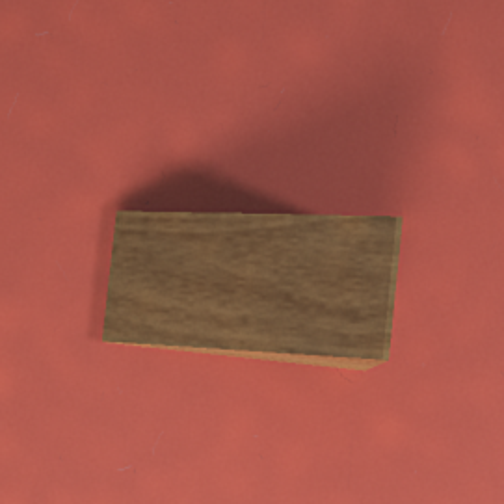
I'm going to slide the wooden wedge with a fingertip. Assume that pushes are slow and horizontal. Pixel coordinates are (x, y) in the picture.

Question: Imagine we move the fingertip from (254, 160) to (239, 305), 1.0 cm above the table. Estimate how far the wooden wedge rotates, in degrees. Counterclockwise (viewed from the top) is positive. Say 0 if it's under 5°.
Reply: 41
